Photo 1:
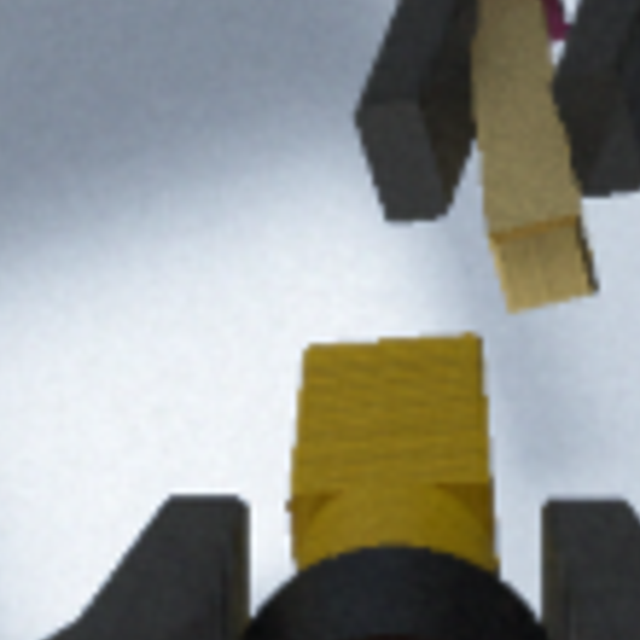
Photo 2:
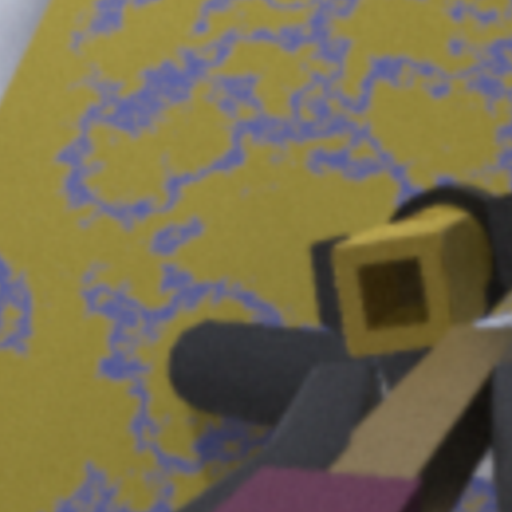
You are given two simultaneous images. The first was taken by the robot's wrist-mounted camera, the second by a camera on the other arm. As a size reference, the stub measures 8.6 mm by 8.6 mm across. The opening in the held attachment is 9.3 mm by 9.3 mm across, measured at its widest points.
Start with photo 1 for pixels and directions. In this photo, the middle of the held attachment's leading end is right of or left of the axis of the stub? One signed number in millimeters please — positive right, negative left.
-13.8

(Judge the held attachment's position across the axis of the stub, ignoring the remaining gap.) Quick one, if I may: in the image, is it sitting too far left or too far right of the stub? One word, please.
left

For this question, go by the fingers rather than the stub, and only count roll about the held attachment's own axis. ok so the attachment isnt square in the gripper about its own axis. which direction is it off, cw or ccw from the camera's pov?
ccw

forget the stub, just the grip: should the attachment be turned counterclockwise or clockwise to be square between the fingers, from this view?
clockwise

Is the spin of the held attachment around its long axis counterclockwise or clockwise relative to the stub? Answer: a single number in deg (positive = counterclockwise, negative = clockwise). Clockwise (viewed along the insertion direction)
-11

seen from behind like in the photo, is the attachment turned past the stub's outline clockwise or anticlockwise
clockwise

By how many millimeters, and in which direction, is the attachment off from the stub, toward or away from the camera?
8.9 mm away from the camera

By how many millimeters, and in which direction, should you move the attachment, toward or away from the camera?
8.9 mm toward the camera
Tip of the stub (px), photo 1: [544, 268]
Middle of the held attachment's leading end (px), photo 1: [398, 414]
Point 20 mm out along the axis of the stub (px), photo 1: [561, 388]
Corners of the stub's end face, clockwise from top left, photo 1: [496, 244], [573, 225], [591, 292], [515, 310]
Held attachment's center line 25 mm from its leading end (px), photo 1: [396, 591]
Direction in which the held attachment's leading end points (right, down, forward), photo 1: [0.00, -0.36, 0.93]
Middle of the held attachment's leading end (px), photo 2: [392, 294]
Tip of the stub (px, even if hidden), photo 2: [489, 358]
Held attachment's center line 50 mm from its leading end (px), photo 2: [463, 246]
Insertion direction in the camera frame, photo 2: [-0.22, 0.00, -0.98]
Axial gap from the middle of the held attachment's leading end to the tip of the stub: 8.6 mm
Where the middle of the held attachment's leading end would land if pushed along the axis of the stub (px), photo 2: [376, 306]
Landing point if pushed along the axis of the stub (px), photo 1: [398, 362]

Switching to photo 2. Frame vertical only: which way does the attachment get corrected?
Toward the bottom

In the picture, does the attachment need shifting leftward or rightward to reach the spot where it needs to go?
It needs shifting rightward.
